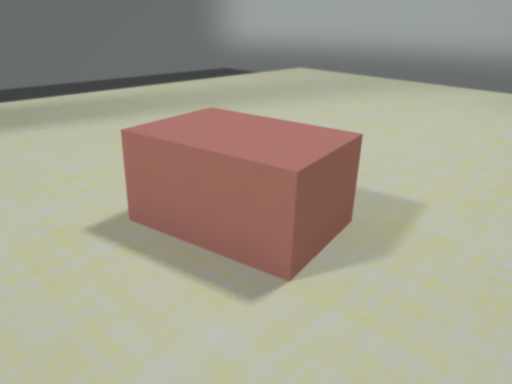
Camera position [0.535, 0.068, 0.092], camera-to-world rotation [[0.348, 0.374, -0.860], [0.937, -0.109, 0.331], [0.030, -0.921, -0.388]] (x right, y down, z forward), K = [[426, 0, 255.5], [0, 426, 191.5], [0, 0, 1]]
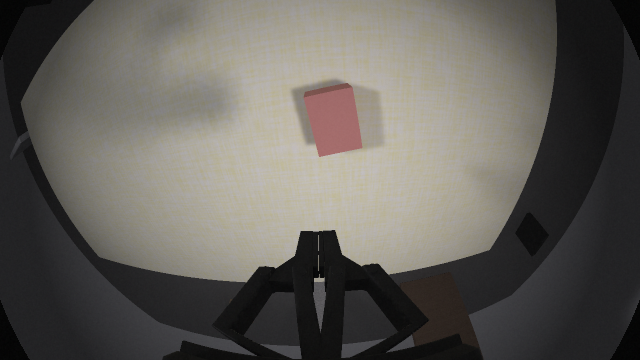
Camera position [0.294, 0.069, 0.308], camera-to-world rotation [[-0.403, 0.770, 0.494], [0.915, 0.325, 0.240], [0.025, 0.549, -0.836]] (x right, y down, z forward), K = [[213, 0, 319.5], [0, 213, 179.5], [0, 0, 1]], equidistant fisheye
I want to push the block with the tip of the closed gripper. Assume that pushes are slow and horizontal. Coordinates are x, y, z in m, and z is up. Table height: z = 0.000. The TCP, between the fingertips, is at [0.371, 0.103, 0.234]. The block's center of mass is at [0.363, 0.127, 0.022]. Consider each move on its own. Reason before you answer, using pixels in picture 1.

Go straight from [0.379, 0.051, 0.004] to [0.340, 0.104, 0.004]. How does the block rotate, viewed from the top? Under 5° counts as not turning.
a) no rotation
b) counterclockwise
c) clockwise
Center of mass: [242, 178]
Path: [67, 255] to [182, 200]
Looking along the push, its line passes 0.032 m left of the center of mass.
Pushing on the left turns it clockwise.
Answer: c

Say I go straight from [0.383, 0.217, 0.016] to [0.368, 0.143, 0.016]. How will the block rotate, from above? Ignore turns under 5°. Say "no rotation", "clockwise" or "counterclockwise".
Center of mass: [242, 178]
Path: [427, 185] to [278, 190]
Looking along the push, its line passes 0.002 m left of the center of mass.
The fingertip meets that side 48° from head-on, so it slides along it, and the force ends up left of the center of mass.
That turns it clockwise.
Answer: clockwise
